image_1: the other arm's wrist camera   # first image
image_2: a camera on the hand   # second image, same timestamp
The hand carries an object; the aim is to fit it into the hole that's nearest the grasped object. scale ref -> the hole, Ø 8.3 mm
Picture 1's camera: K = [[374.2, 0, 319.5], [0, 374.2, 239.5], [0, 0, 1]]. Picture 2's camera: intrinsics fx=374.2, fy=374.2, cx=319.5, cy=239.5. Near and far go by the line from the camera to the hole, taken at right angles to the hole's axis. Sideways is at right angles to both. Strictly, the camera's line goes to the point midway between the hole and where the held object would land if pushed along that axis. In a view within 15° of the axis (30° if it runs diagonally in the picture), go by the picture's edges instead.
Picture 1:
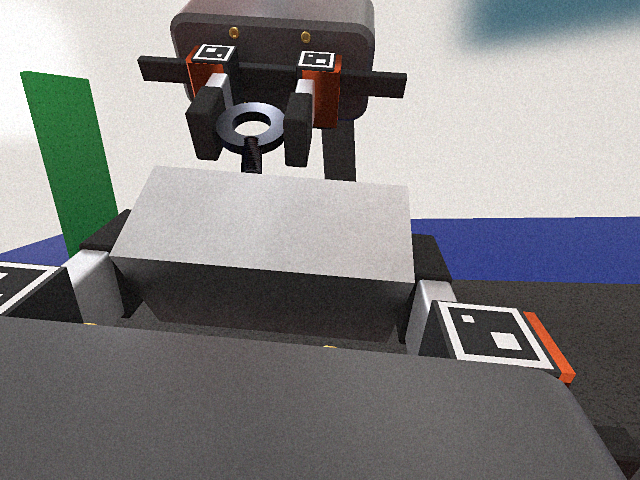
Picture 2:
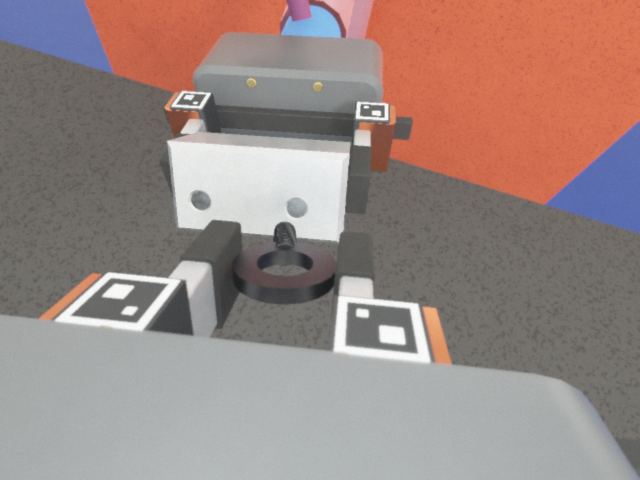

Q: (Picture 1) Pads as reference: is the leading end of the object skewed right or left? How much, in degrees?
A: 10° right
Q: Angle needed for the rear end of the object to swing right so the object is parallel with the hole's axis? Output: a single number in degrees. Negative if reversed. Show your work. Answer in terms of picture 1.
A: Leading end at [251, 178]
30 mm back along its center line: [252, 127]
If it were straight, that would be at [265, 127]
The difference has a component of 12.8 px left
At about 2.46 px/mm, that's 12.8 / 2.46 = 5.2 mm
Its rear end leans asin(5.2 / 30) = 10° that way, so its leading end points right
Answer: 10
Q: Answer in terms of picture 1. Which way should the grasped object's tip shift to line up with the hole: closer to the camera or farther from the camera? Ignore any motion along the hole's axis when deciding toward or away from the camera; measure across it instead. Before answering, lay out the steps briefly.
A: Picture 1: leading end at [251, 178], hole at [236, 216]
Picture 2: leading end at [284, 231], hole at [296, 209]
Let g be the gap along the axis, d the offset away from picture 1's camera, and s the offset to the right in picture 1
s ≈ 1.4 mm
In picture 1 it looks 15.3 mm out along the axis: 0.8 g - 0.6 d = 15.3
In picture 2 it looks 8.8 mm out along the axis: 0.34 g + 0.71 d + 0.62 s = 8.8
Solving: g = 20.2 mm, d = 1.5 mm
Answer: closer
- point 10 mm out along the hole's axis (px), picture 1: [242, 194]
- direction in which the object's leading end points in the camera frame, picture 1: [0.10, 0.81, -0.58]
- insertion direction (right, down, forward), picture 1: [-0.09, 0.80, -0.59]
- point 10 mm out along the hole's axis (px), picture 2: [292, 217]
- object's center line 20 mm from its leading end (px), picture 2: [285, 255]
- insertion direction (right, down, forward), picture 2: [0.09, -0.38, 0.92]
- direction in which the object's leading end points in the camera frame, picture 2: [-0.09, -0.39, 0.92]
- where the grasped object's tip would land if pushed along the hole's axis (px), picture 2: [293, 213]
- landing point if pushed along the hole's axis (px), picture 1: [239, 220]
